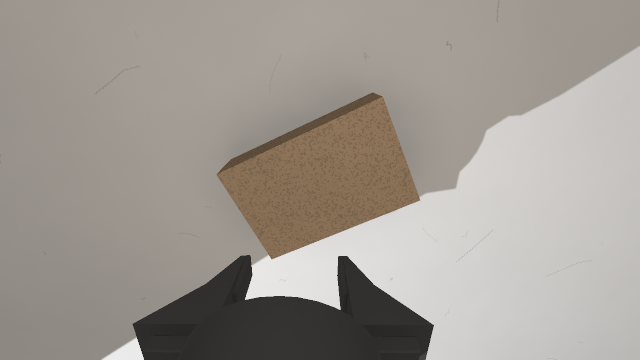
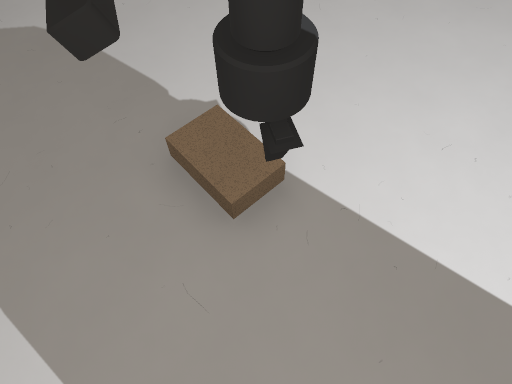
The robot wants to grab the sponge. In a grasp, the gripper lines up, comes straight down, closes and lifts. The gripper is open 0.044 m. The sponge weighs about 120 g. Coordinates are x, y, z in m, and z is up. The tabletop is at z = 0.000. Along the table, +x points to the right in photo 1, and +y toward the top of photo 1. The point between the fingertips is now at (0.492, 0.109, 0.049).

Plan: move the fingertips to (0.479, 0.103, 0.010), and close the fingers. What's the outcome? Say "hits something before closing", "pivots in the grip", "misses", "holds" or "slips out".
hits something before closing

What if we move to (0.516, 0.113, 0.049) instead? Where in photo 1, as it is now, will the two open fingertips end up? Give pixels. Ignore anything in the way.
(298, 257) and (384, 258)

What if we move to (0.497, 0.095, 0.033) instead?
(267, 265) and (342, 266)

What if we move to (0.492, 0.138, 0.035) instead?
(252, 201) and (337, 202)

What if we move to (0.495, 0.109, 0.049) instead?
(258, 264) and (344, 265)
